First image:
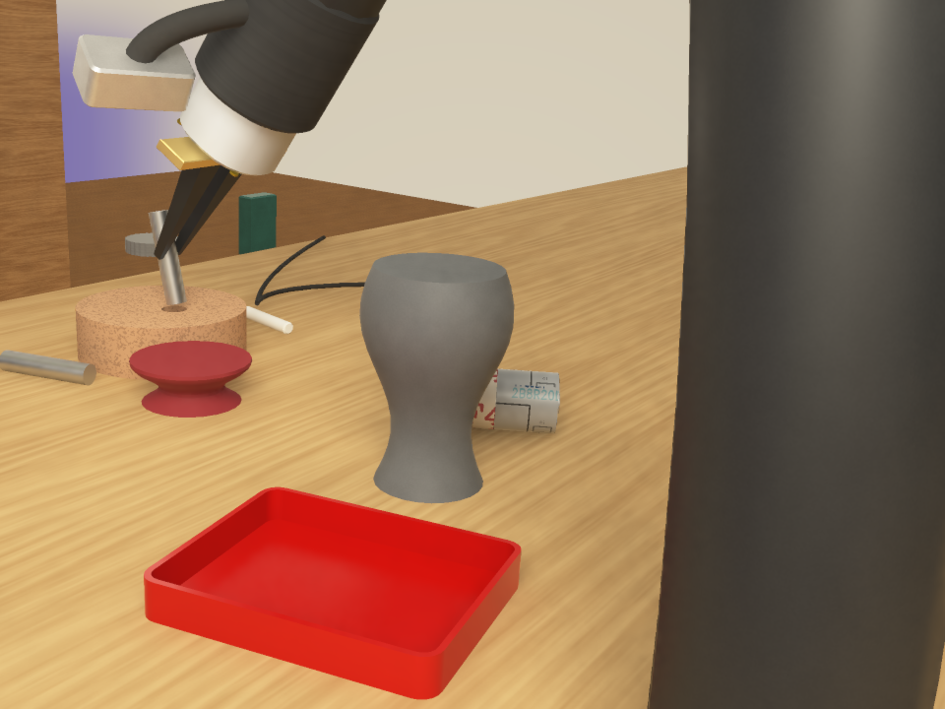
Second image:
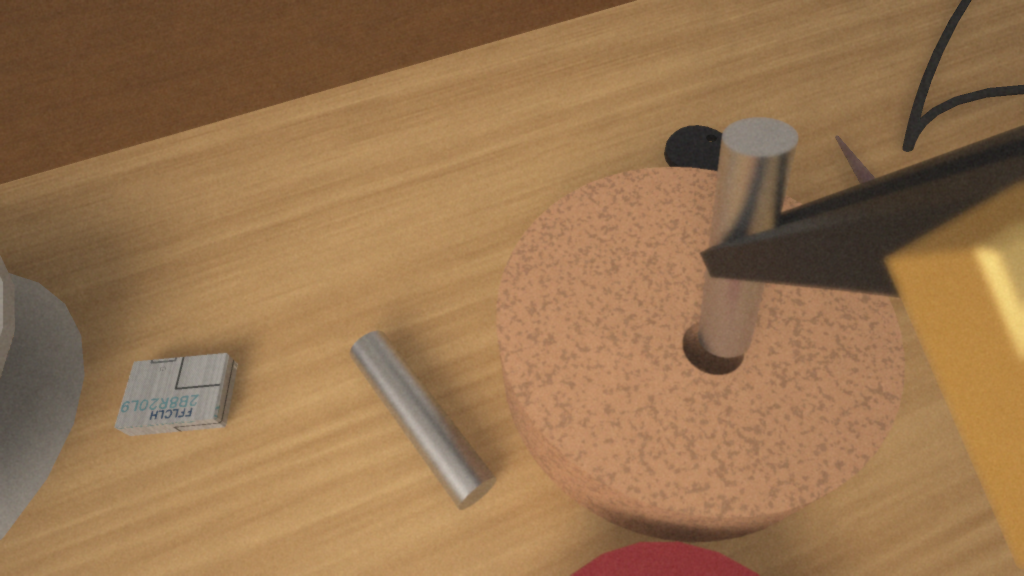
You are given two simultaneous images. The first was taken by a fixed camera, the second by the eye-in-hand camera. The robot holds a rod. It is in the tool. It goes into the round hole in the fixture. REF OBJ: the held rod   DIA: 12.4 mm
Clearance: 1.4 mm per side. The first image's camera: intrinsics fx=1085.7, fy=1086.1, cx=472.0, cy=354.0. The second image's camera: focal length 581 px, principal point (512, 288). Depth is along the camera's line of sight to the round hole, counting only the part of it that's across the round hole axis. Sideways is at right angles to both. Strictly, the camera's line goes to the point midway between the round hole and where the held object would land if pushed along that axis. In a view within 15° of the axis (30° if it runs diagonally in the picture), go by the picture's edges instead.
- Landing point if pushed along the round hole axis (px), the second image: (720, 343)
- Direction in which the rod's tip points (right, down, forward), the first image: [0.14, 0.97, 0.20]

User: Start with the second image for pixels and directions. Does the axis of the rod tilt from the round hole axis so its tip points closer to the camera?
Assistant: Yes

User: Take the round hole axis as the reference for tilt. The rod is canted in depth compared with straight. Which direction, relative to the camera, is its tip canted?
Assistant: Toward the camera
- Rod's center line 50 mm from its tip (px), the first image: (160, 221)
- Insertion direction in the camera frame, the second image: [0.04, 0.54, 0.84]
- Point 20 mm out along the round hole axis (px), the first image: (173, 277)
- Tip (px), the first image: (176, 302)
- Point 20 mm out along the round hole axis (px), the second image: (735, 306)
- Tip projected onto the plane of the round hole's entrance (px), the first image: (176, 308)
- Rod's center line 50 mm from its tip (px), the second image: (754, 166)
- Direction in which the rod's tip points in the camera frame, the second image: [0.15, 0.68, 0.71]

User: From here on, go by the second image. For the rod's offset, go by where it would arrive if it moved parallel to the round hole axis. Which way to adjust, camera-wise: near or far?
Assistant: Near.

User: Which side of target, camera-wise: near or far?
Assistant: Far.
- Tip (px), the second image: (724, 337)
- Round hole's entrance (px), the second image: (713, 347)
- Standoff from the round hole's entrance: 0.0034 m

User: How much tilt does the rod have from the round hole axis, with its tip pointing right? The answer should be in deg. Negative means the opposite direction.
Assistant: +11.5

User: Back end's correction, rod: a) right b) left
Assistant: a
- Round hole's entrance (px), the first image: (174, 309)
